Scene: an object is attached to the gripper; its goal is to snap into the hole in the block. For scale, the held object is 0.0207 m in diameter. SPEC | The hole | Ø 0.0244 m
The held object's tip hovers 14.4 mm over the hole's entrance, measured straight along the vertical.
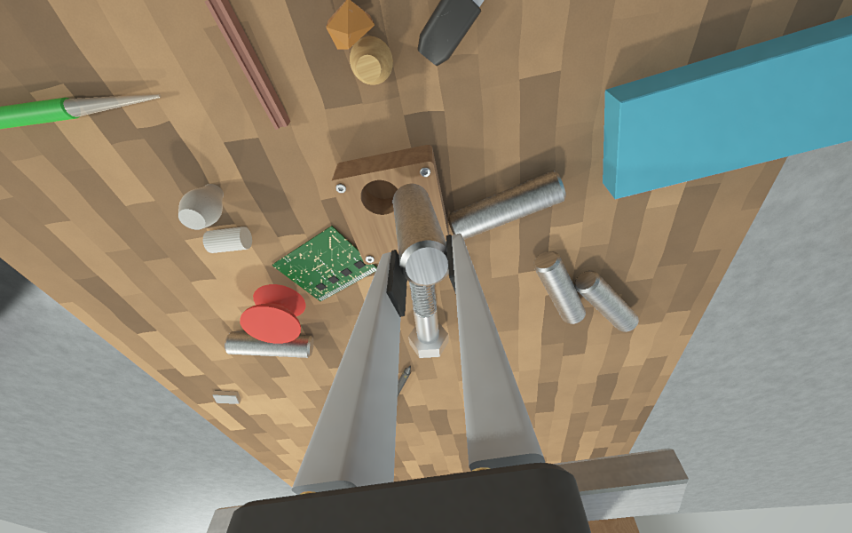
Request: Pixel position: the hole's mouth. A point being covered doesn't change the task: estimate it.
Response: (380, 198)

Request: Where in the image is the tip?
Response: (411, 200)

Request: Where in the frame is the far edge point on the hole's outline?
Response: (379, 214)

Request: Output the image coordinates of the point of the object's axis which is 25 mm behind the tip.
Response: (415, 217)

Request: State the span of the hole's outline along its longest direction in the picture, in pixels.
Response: 41

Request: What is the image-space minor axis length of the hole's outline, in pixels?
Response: 34

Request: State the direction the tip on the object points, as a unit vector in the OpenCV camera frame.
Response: [-0.12, -0.50, 0.86]

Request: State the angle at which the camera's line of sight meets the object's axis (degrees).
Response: 20

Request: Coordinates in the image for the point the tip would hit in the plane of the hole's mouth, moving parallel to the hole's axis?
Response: (411, 187)

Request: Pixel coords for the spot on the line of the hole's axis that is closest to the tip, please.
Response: (378, 211)

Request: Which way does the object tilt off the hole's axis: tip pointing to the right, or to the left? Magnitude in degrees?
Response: 4 degrees left

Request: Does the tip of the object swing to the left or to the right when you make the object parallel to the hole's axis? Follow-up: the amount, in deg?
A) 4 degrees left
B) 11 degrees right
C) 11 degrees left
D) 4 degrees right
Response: D

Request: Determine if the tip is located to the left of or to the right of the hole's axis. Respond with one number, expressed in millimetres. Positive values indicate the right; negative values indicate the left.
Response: 18

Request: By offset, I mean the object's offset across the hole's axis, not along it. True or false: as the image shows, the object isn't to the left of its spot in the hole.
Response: True

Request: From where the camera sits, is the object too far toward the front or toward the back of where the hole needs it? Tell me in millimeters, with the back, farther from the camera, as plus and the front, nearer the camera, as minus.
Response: -10 mm

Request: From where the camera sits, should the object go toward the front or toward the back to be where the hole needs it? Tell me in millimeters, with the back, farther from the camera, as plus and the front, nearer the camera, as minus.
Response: +10 mm

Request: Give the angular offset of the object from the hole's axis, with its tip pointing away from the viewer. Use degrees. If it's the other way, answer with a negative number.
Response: 13

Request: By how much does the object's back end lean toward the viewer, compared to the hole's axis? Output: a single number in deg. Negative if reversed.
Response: 13
